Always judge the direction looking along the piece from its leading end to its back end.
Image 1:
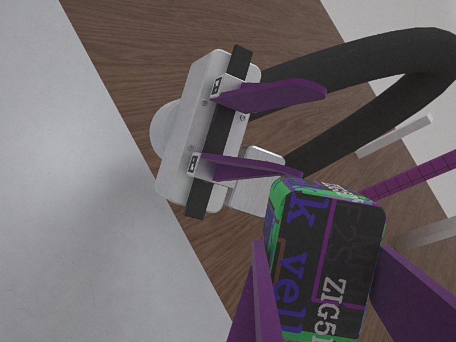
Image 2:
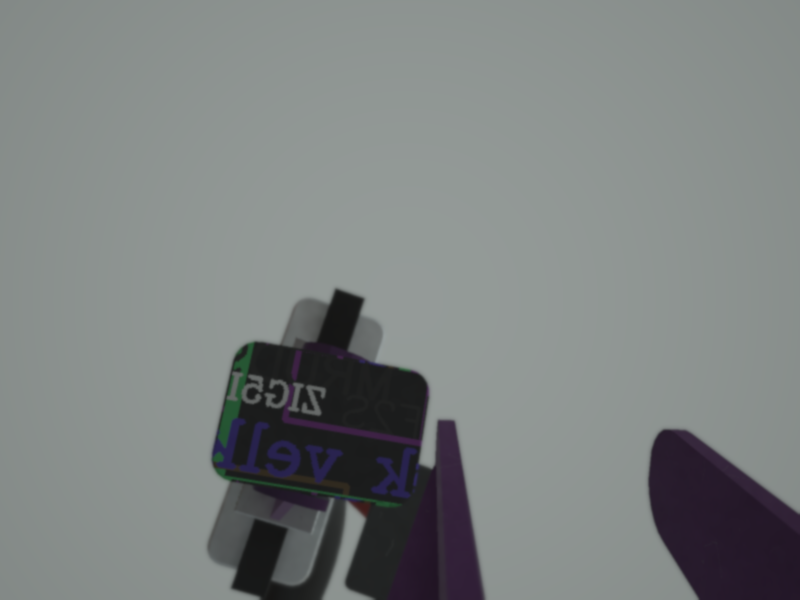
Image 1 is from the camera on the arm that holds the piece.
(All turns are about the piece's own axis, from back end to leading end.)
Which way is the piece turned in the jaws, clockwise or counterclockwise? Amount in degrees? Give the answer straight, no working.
8° counterclockwise

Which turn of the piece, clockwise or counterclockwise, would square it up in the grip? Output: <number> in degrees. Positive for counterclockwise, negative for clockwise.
-8
